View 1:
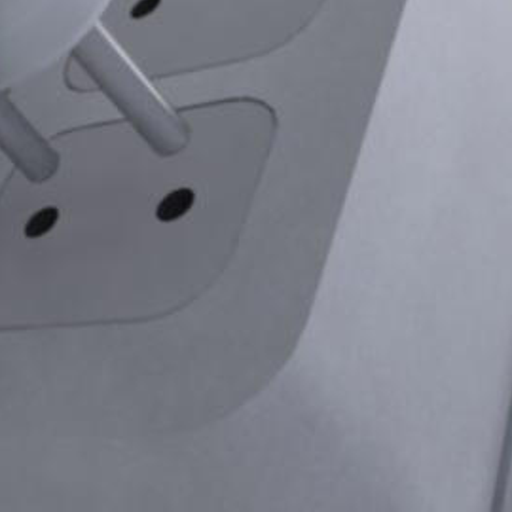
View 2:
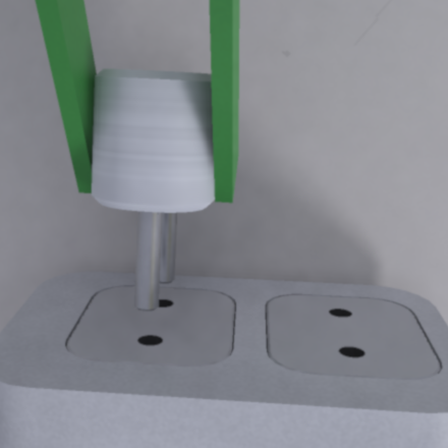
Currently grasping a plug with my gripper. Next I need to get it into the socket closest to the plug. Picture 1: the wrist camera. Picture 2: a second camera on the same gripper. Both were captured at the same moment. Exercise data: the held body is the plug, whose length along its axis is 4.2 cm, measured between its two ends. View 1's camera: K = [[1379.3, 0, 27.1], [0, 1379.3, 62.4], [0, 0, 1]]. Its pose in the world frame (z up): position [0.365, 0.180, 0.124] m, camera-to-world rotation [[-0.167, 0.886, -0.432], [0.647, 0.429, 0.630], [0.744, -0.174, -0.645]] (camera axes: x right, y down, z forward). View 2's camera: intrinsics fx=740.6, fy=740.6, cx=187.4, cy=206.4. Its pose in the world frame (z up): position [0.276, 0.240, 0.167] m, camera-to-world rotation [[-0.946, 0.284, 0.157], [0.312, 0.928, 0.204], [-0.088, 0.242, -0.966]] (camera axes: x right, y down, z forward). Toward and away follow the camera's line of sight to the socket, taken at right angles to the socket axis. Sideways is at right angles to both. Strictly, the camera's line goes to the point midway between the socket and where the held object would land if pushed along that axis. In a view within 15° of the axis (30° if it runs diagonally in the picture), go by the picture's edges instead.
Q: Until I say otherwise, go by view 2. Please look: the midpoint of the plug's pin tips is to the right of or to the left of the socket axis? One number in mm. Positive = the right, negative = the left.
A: -0.3

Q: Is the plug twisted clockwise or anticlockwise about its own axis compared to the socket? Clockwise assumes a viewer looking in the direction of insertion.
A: clockwise

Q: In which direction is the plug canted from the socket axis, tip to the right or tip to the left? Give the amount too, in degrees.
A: 2° left

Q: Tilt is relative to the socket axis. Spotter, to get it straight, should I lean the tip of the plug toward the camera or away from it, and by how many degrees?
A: Away from the camera, 5°

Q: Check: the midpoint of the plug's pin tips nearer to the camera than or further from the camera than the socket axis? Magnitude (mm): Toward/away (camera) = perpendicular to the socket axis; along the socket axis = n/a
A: 5.5 mm nearer

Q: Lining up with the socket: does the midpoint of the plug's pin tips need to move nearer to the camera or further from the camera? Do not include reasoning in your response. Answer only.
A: further
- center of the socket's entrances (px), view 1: x=105, y=213
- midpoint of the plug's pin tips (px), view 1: x=108, y=158
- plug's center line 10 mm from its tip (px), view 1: x=51, y=93
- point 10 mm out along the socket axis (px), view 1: x=56, y=153
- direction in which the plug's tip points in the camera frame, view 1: [0.61, 0.70, 0.38]
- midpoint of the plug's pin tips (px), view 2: x=155, y=294
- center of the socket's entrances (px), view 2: x=156, y=320
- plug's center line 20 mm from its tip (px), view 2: x=159, y=190
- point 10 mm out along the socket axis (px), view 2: x=157, y=273
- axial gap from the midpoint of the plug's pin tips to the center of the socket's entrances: 7.8 mm
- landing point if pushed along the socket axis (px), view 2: x=155, y=331
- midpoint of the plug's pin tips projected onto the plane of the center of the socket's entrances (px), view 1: x=146, y=206

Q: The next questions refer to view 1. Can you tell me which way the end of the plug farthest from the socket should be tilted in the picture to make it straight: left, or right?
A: Right

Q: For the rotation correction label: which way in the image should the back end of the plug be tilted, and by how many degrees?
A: Right, 3°
